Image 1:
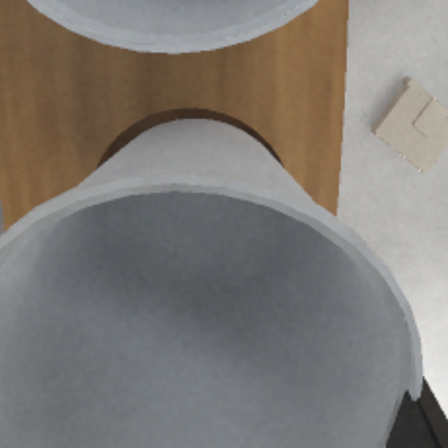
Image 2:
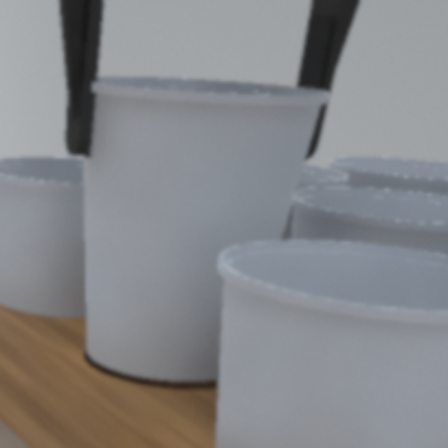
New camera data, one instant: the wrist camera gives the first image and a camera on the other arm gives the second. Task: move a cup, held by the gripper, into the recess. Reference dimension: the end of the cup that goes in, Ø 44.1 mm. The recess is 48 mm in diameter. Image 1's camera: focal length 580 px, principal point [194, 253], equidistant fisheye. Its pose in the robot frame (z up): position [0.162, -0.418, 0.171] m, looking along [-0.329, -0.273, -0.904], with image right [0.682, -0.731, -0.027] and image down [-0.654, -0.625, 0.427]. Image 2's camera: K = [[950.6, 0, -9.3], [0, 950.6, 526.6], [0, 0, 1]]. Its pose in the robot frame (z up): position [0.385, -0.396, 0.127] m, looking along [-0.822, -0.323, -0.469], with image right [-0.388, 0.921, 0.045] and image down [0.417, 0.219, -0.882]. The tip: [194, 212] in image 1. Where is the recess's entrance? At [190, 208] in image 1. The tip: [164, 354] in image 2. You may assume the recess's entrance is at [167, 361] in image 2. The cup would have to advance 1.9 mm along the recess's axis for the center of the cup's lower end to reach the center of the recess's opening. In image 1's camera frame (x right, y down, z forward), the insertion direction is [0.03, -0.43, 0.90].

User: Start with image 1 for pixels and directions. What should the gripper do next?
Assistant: It's lined up and straight, so push it straight in.
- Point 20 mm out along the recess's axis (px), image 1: [186, 244]
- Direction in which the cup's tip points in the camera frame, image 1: [0.02, -0.42, 0.91]
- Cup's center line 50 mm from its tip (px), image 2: [189, 168]
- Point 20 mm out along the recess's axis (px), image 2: [177, 290]
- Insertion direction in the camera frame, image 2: [-0.04, 0.88, 0.47]
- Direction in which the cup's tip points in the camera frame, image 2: [-0.04, 0.88, 0.47]
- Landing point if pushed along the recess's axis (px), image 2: [163, 361]
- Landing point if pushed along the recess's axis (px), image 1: [195, 209]
